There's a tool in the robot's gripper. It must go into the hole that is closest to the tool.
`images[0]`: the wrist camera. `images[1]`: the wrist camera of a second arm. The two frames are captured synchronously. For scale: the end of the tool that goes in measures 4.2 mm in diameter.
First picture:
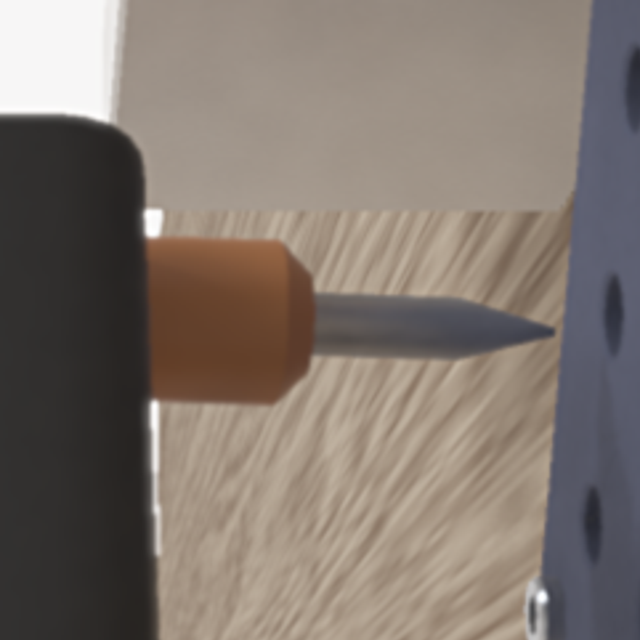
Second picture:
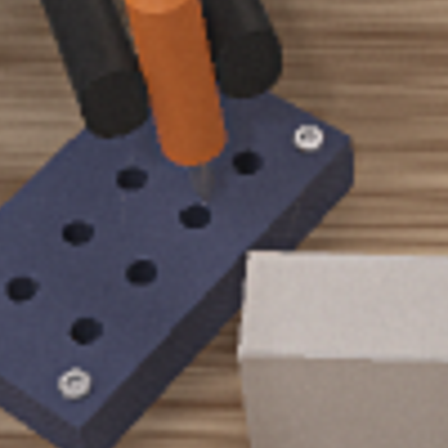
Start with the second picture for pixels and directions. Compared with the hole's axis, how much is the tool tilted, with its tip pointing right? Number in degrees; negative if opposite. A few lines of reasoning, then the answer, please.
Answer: Tip at (207, 203)
30 mm back along its center line: (182, 92)
If it were straight, that would be at (191, 90)
The difference has a component of 8.6 px left
At about 6.28 px/mm, that's 8.6 / 6.28 = 1.4 mm
Its rear end leans asin(1.4 / 30) = 3° that way, so its tip points right
So: 3
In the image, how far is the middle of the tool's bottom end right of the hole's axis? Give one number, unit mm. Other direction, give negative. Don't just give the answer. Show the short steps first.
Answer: Tip at (207, 203), hole at (195, 215)
Gap along the axis ≈ 3.0 mm
Pushed straight in, it lands at (209, 214)
Its miss has a component of 13.9 px right
Scale that way ≈ 5.77 px/mm
Offset = 13.9 / 5.77 = 2.4 mm
So: 2.4
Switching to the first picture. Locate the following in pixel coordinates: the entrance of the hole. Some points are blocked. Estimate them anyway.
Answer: (610, 315)
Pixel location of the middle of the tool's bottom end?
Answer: (554, 332)
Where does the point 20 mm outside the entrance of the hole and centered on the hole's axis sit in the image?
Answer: (294, 315)
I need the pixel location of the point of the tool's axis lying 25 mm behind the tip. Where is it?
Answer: (168, 319)
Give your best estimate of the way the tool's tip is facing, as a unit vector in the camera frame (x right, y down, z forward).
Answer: [1.00, 0.03, -0.02]
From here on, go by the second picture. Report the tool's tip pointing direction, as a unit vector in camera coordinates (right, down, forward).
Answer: [0.12, 0.58, 0.81]
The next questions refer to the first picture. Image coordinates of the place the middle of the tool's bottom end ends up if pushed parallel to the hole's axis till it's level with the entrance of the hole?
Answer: (601, 332)
